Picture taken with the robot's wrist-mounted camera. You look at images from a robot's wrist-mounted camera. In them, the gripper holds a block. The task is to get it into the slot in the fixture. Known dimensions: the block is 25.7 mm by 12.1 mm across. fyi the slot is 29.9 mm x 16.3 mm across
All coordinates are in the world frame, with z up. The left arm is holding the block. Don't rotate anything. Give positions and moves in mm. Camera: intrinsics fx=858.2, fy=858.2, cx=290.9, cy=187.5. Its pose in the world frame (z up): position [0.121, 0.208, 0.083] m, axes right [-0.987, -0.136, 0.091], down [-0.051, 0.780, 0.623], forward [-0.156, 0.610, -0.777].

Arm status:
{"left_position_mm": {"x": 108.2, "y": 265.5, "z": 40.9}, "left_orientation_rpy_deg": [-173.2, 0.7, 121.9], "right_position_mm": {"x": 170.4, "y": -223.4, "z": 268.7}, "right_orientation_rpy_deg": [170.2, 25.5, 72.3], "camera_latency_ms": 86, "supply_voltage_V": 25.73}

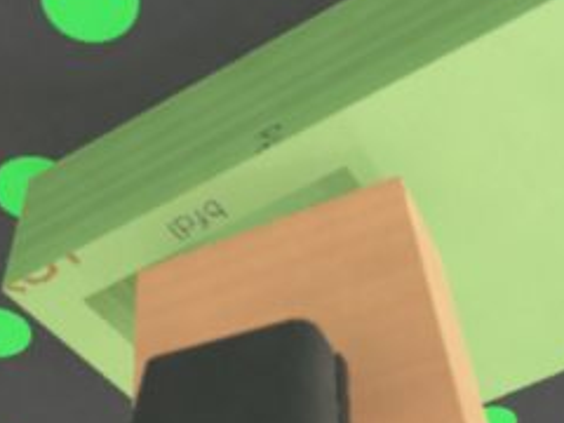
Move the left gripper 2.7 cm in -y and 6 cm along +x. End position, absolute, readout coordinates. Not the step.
{"x": 168.2, "y": 238.5, "z": 40.9}
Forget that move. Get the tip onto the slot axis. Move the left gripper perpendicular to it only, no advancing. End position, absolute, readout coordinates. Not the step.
{"x": 110.9, "y": 271.7, "z": 40.9}
